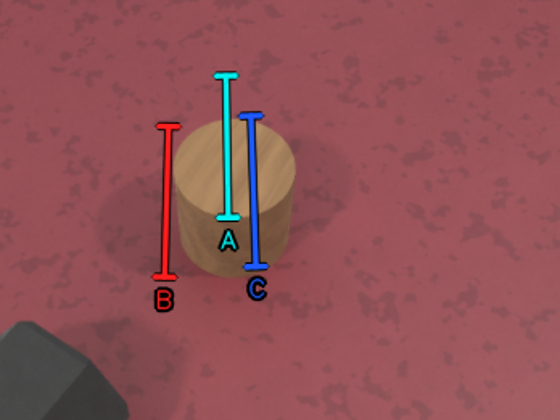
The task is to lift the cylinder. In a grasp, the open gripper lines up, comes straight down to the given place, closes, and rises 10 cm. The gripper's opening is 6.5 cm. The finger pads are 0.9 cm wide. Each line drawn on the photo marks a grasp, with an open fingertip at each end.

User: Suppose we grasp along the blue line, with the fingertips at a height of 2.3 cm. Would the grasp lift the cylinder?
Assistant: Yes.
